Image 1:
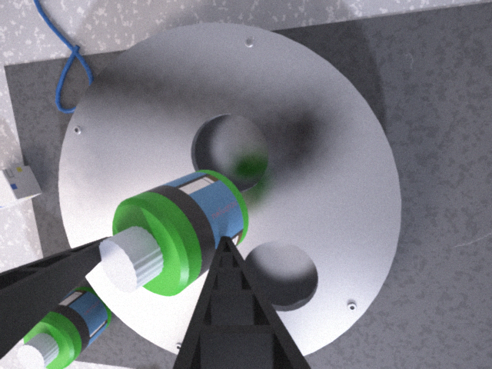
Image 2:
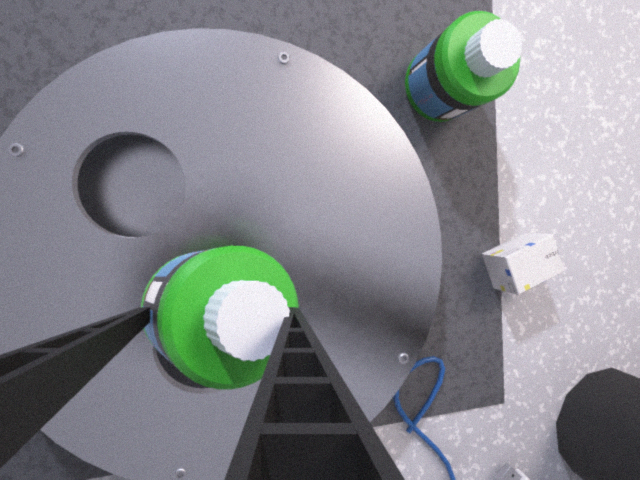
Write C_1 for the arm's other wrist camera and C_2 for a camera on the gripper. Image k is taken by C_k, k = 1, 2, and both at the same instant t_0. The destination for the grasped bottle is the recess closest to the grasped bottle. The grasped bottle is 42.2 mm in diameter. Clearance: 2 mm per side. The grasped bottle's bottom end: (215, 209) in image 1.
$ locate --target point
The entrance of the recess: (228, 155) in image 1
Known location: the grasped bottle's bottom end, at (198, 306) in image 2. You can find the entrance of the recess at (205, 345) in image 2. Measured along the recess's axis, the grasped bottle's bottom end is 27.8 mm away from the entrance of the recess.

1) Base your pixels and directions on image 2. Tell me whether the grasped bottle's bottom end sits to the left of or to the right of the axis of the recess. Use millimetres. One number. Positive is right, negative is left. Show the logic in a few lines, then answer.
Leading end at (198, 306), recess at (205, 345)
Gap along the axis ≈ 27.8 mm
Pushed straight in, it lands at (204, 293)
Its miss has a component of 0.5 px left
Scale that way ≈ 2.25 px/mm
Offset = 0.5 / 2.25 = 0.2 mm
=> -0.2

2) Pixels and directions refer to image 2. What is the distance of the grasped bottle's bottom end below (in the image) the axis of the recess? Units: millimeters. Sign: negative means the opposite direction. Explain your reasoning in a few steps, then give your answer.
Leading end at (198, 306), recess at (205, 345)
Gap along the axis ≈ 27.8 mm
Pushed straight in, it lands at (204, 293)
Its miss has a component of 51.9 px toward the top of the picture
Scale that way ≈ 2.14 px/mm
Offset = 51.9 / 2.14 = 24.3 mm
=> -24.3

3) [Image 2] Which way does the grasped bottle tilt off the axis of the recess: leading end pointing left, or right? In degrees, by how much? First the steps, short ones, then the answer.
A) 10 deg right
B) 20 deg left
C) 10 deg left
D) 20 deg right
Leading end at (198, 306)
50 mm back along its center line: (246, 318)
If it were straight, that would be at (180, 348)
The difference has a component of 64.8 px right
At about 3.78 px/mm, that's 64.8 / 3.78 = 17.1 mm
Its tail end leans asin(17.1 / 50) = 20° that way, so its leading end points left
=> B

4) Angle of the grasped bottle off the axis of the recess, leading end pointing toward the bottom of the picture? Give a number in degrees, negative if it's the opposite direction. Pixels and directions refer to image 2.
7
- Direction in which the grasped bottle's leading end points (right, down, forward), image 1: [0.53, -0.29, 0.80]
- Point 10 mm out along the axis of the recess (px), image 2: (204, 352)
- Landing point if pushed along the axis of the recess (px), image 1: (229, 196)

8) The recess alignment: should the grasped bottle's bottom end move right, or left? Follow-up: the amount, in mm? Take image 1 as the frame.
0.2 mm left
